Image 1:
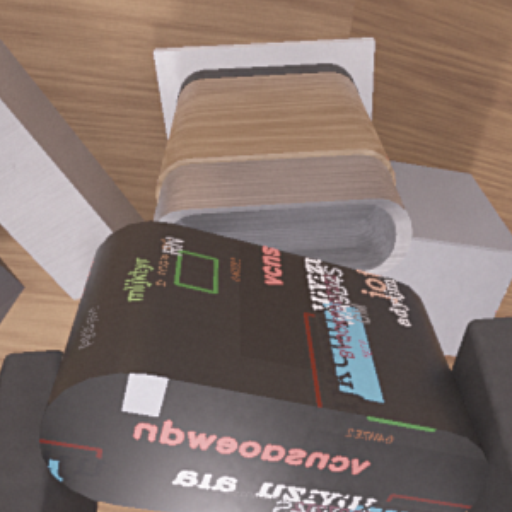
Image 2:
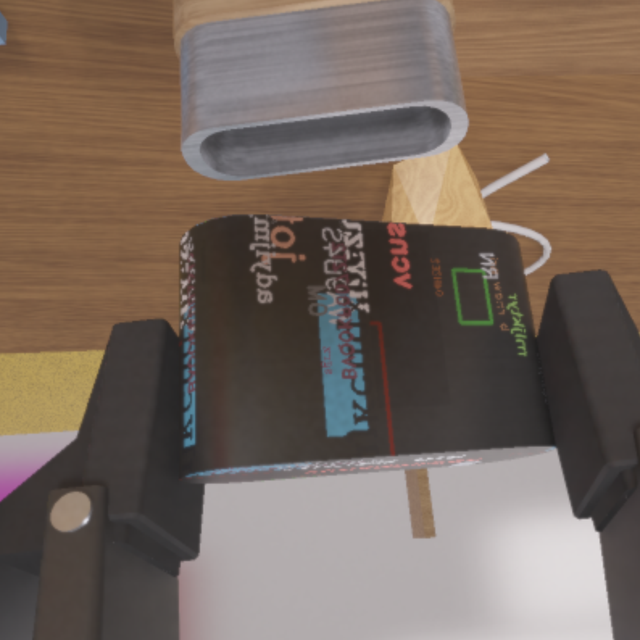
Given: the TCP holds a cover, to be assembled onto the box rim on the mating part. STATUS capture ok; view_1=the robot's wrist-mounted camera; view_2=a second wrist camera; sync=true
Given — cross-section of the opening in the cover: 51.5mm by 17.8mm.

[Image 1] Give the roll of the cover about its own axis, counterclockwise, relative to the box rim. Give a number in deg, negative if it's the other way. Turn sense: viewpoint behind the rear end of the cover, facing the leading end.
-20.1
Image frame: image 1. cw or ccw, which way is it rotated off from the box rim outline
cw
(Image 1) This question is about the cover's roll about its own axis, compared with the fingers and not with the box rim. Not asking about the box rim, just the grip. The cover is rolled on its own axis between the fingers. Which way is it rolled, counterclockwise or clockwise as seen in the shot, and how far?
Clockwise, 20.1°
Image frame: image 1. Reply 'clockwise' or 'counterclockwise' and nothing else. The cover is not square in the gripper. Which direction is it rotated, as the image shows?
clockwise
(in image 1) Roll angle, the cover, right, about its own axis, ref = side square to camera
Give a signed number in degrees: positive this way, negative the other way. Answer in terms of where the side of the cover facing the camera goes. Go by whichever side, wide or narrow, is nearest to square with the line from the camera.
20.1
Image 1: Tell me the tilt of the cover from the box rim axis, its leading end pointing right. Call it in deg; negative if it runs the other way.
-0.7
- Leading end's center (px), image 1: (266, 309)
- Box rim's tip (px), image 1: (281, 244)
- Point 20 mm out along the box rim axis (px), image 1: (287, 302)
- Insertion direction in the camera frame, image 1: [-0.07, -0.64, 0.76]
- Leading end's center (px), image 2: (359, 252)
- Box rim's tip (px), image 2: (326, 143)
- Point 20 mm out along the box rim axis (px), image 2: (336, 247)
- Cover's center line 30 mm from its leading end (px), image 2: (376, 433)
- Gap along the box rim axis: 22 mm
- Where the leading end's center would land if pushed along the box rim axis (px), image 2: (346, 140)
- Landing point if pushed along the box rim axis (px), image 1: (263, 245)
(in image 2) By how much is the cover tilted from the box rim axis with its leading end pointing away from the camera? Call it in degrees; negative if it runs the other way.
0.5
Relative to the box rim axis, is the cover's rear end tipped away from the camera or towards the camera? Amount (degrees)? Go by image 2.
Towards, 0.5°
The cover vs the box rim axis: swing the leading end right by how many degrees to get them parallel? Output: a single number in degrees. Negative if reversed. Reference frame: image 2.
-0.8
